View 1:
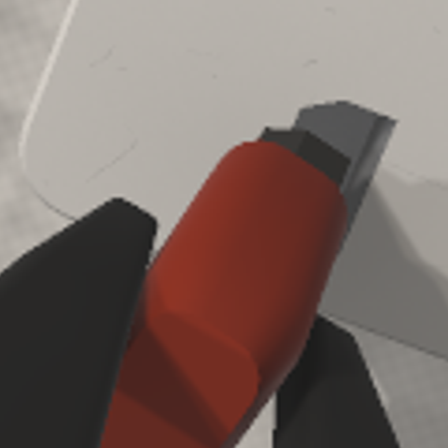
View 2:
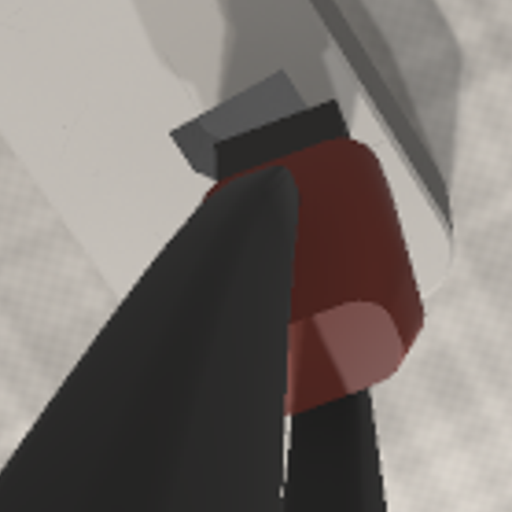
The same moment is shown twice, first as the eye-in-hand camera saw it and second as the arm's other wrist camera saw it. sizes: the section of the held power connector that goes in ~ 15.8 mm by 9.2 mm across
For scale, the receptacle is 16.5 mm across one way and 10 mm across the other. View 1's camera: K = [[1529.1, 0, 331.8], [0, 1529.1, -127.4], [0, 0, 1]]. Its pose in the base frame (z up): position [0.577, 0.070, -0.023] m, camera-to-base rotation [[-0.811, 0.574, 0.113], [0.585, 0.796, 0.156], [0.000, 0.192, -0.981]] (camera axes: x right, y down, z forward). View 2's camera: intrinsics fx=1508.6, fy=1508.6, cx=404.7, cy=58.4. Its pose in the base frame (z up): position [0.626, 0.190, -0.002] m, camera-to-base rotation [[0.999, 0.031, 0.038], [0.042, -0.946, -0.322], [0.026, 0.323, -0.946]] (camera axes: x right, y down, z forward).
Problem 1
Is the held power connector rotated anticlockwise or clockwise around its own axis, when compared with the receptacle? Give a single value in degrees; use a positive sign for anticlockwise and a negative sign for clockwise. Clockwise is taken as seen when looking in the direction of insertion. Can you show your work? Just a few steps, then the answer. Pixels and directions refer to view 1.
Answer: Across its leading end, its midline runs from [238, 167] to [311, 216]
Matched to the receptacle, that would run from [234, 173] to [315, 209]
So it's rolled about 11° clockwise
Answer: -11

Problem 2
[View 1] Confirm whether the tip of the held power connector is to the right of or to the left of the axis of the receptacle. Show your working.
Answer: Leading end at [274, 191], receptacle at [324, 172]
Gap along the axis ≈ 1.2 mm
Pushed straight in, it lands at [275, 187]
Its miss has a component of 48.0 px to the left
Scale that way ≈ 9.47 px/mm
Offset = 48.0 / 9.47 = 5.1 mm
Answer: Left

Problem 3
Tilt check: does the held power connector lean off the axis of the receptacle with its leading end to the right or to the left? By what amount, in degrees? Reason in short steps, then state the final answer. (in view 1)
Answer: Leading end at [274, 191]
30 mm back along its center line: [208, 326]
If it were straight, that would be at [261, 330]
The difference has a component of 54.0 px to the left
At about 11.65 px/mm, that's 54.0 / 11.65 = 4.6 mm
Its back end leans asin(4.6 / 30) = 9° that way, so its leading end points to the right
Answer: 9° right

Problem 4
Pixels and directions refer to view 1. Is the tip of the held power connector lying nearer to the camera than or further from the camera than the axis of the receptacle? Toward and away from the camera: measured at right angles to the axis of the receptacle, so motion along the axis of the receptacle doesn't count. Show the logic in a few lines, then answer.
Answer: View 1: leading end at [274, 191], receptacle at [324, 172]
View 2: leading end at [288, 150], receptacle at [246, 133]
Let g be the gap along the axis, d the offset away from view 1's camera, and s the offset to the right in view 1
s ≈ -5.1 mm
In view 1 it looks 2.1 mm out along the axis: 0.38 g + 0.93 d + 0.04 s = 2.1
In view 2 it looks 1.1 mm out along the axis: 0.38 g - 0.81 d - 0.45 s = 1.1
Solving: g = 1.1 mm, d = 2.0 mm
Answer: Further
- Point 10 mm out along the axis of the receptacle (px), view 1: [323, 211]
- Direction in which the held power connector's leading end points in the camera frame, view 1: [0.15, -0.18, 0.97]
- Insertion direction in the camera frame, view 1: [0.00, -0.19, 0.98]
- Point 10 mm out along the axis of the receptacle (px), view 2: [240, 165]
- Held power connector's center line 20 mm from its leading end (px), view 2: [301, 235]
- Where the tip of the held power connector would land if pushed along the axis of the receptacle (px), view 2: [288, 147]
